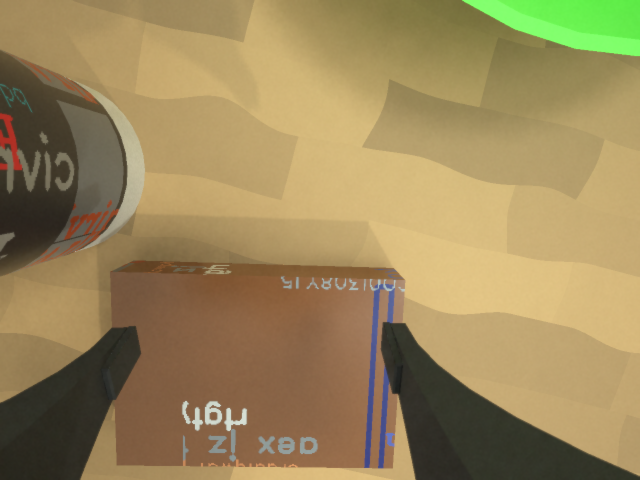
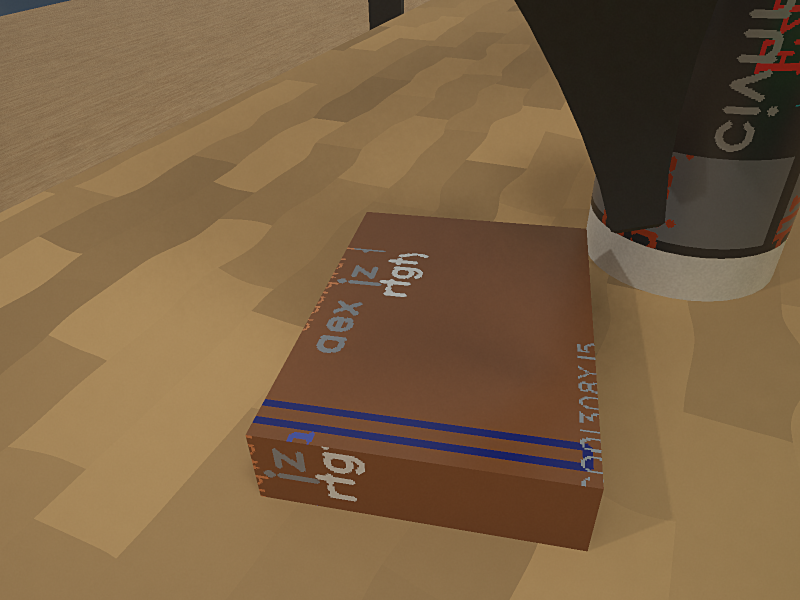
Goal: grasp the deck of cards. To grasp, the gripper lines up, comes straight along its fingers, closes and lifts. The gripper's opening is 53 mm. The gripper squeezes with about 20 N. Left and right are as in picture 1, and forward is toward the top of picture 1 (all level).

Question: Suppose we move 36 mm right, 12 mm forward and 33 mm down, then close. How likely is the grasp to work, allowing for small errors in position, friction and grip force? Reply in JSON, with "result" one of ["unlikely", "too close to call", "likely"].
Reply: {"result": "unlikely"}

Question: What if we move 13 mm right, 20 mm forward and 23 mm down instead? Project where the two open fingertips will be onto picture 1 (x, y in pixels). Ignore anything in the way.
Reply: [219, 236] and [417, 234]

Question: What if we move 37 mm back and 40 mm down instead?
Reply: [194, 400] and [357, 397]

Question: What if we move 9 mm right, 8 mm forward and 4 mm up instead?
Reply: [175, 310] and [429, 306]
